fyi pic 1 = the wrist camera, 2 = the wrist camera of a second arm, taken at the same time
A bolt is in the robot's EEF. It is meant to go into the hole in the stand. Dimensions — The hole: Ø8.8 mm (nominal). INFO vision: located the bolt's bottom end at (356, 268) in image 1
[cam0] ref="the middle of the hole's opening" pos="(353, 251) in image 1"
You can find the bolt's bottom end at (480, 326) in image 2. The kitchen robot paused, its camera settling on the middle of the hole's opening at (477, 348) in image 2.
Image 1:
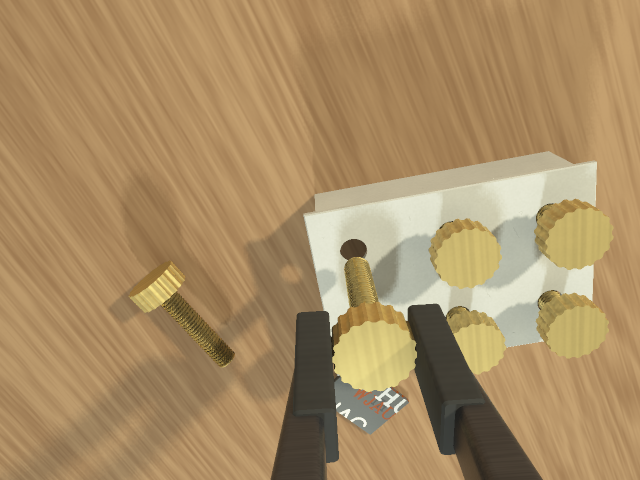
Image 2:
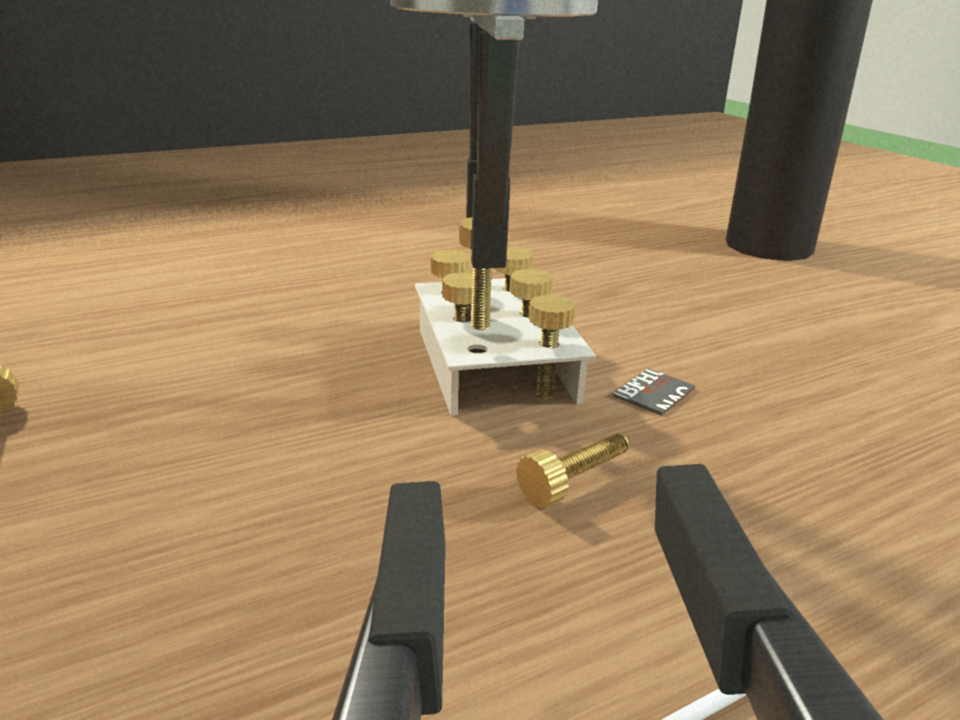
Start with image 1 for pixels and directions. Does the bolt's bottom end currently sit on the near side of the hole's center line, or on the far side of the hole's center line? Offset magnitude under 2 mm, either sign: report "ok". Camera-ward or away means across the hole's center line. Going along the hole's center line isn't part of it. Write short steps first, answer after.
Image 1: leading end at (356, 268), hole at (353, 251)
Image 2: leading end at (480, 326), hole at (477, 348)
Let g be the gap along the axis, d the offset away from image 1's camera, and s the offset to the right in image 1
s ≈ -0.1 mm
In image 1 it looks 5.1 mm out along the axis: 0.43 g + 0.9 d = 5.1
In image 2 it looks 9.2 mm out along the axis: 0.89 g + 0.11 d + 0.43 s = 9.2
Solving: g = 10.3 mm, d = 0.7 mm
Answer: ok
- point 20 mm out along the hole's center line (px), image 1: (359, 280)
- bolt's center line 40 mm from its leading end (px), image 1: (372, 346)
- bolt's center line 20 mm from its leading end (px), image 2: (482, 281)
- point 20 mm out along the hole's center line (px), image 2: (479, 305)
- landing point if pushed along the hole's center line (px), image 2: (479, 348)
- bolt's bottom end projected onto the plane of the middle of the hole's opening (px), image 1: (353, 253)
